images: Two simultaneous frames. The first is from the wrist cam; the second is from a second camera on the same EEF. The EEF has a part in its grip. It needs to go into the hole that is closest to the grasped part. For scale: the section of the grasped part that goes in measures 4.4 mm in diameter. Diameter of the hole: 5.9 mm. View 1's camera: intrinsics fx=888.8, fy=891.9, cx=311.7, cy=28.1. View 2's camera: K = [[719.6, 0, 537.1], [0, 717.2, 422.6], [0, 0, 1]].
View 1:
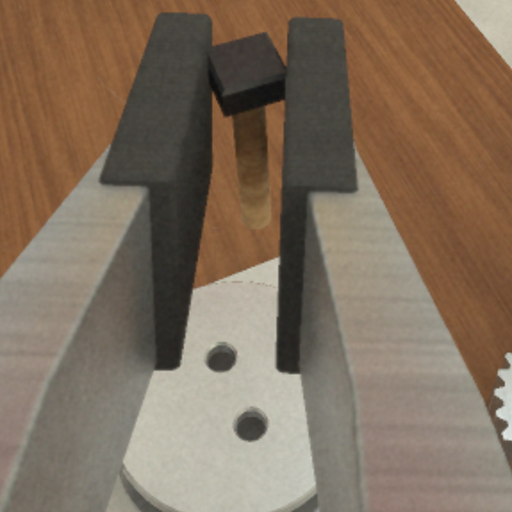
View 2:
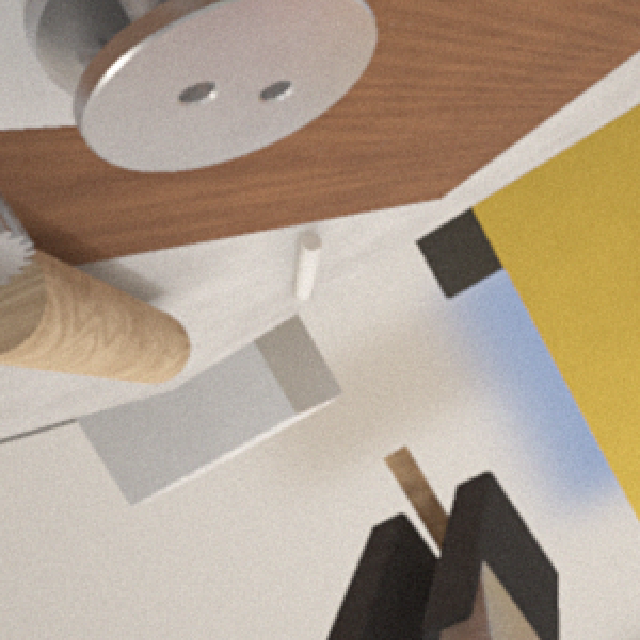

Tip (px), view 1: (256, 216)
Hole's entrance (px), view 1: (250, 424)
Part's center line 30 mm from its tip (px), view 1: (245, 70)
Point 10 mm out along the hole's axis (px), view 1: (250, 398)
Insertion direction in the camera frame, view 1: [-0.04, 0.76, 0.65]
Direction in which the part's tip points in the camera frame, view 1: [0.00, 0.75, 0.67]
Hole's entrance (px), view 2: (198, 94)
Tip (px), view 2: (394, 451)
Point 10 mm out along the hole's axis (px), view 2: (232, 153)
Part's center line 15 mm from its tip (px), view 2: (440, 527)
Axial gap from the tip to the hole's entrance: 63.5 mm
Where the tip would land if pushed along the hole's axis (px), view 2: (193, 99)
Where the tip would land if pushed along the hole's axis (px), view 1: (256, 423)
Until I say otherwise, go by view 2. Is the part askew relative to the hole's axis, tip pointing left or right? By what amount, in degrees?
Left, 1.5 degrees
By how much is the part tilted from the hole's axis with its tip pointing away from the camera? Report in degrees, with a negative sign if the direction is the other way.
2.3
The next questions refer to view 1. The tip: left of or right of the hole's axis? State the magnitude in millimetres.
Right, 1.2 mm
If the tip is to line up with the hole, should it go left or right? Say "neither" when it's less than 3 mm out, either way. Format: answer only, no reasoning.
neither
